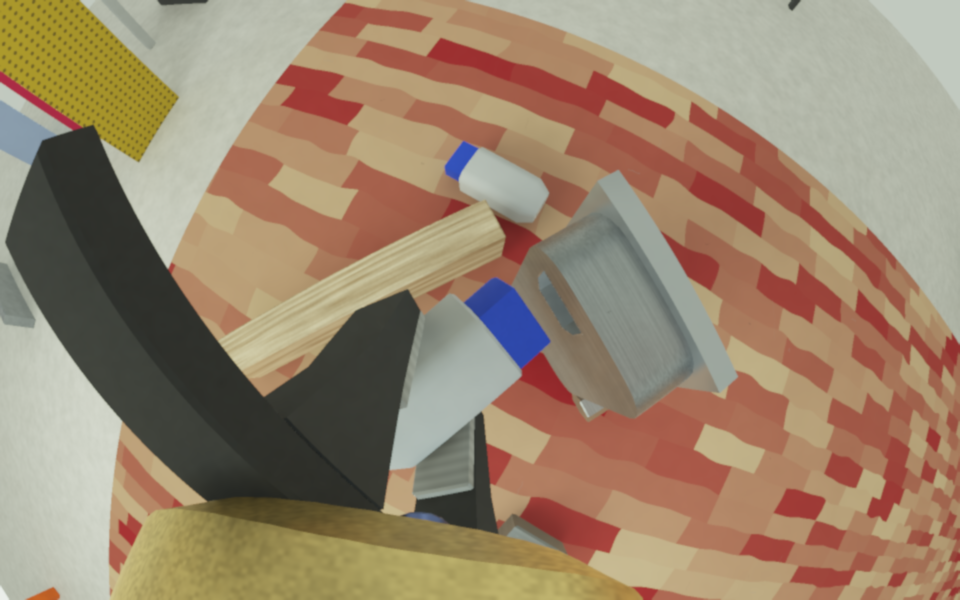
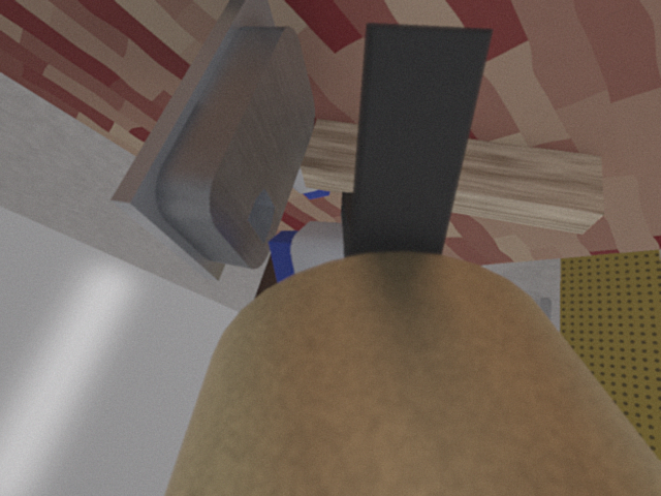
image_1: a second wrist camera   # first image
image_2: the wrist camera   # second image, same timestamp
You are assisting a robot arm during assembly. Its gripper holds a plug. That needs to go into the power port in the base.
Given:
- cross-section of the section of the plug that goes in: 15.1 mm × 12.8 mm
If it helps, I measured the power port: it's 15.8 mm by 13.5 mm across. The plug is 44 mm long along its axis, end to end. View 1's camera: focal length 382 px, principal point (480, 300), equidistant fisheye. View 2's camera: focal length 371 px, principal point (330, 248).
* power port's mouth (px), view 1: (556, 305)
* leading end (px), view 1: (518, 305)
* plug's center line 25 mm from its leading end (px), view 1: (424, 386)
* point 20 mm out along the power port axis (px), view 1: (482, 350)
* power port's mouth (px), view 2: (263, 215)
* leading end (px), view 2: (283, 253)
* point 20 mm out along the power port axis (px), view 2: (321, 223)
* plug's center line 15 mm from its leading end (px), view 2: (325, 257)
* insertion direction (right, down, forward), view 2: [-0.95, -0.16, 0.25]
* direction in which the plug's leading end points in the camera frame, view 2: [-0.91, -0.08, 0.41]
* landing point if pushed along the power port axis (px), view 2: (256, 249)
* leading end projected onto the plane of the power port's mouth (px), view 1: (556, 282)

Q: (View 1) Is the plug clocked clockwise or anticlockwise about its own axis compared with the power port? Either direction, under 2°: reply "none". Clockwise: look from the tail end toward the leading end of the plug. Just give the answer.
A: clockwise

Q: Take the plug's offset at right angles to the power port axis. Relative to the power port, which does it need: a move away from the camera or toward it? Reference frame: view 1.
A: away

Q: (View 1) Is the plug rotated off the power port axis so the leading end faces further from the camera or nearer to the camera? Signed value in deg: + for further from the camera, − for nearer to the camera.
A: 0

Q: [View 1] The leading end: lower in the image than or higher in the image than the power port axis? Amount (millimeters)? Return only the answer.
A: higher, 4.4 mm

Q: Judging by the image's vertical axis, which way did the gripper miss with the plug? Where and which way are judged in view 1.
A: Up

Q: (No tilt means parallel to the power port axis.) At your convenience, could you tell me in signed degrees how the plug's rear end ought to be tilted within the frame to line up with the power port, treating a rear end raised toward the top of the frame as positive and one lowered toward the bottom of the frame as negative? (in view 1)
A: +11°

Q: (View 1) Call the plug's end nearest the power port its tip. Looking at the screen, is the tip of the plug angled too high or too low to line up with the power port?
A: Too high
